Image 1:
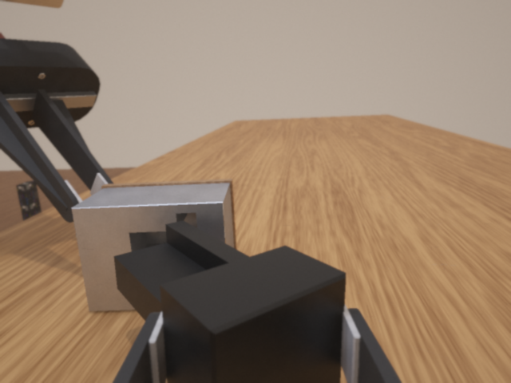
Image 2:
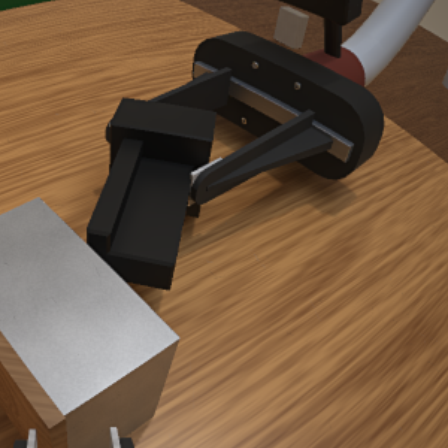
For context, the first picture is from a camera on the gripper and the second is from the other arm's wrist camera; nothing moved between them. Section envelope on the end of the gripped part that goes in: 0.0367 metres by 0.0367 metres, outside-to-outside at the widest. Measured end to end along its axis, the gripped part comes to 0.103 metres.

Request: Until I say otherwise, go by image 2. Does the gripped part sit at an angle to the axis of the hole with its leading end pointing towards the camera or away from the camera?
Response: Towards

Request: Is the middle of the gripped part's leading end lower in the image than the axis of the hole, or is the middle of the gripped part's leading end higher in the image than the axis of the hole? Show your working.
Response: Leading end at x=128, y=270, hole at x=88, y=287
Gap along the axis ≈ 18.9 mm
Pushed straight in, it lands at x=92, y=291
Its miss has a component of 5.4 px down in the image
Scale that way ≈ 2.5 px/mm
Offset = 5.4 / 2.5 = 2.2 mm
Answer: Lower

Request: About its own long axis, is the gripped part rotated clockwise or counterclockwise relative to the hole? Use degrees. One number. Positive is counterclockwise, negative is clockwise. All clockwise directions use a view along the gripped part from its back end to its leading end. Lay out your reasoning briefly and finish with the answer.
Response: Across its leading end, its midline runs from x=88, y=262 to x=169, y=279
Matched to the hole, that would run from x=88, y=261 to x=169, y=280
So it's rolled about 2° clockwise
Answer: -2

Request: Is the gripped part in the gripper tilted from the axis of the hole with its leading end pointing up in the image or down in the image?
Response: Down
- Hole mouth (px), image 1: x=164, y=246
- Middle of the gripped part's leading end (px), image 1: x=151, y=261
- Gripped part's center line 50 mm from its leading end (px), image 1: x=200, y=302
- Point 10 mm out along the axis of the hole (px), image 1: x=160, y=253
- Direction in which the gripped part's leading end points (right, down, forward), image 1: [-0.61, -0.19, 0.77]
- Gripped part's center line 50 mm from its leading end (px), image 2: x=149, y=197
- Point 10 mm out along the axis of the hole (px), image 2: x=108, y=276
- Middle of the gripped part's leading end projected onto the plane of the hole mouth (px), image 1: x=160, y=247
